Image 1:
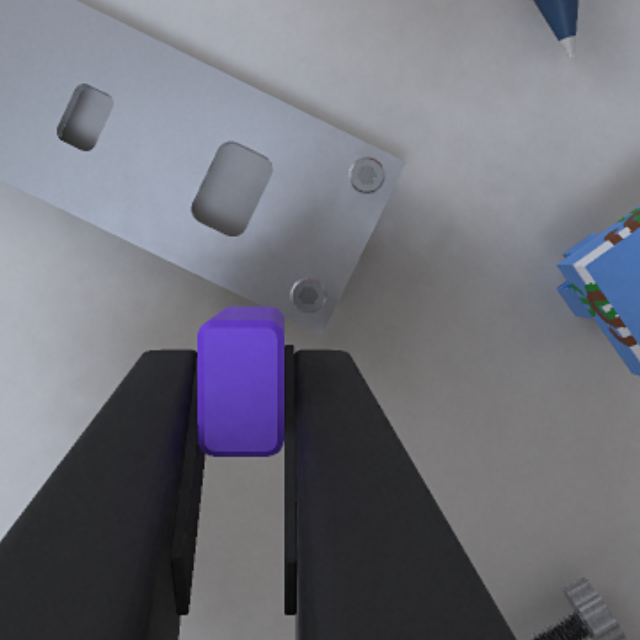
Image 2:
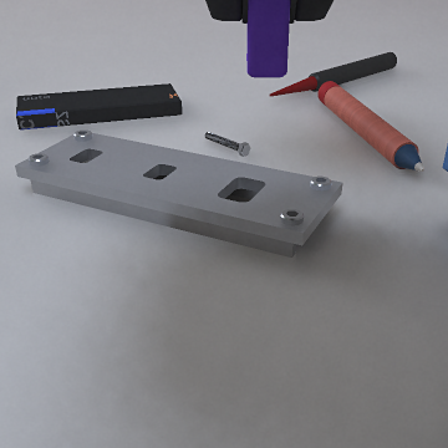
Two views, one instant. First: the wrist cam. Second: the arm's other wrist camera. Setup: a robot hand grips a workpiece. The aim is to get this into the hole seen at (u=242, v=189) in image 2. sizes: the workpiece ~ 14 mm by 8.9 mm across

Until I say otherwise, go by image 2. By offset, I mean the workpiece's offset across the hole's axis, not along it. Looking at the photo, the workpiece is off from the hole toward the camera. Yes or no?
Yes
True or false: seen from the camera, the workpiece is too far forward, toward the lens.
True
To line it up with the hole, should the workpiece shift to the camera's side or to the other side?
the other side
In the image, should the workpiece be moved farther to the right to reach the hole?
No
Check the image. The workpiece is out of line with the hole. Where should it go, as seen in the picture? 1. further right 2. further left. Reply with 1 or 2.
2
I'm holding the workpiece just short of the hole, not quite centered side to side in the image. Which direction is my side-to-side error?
Rightward.
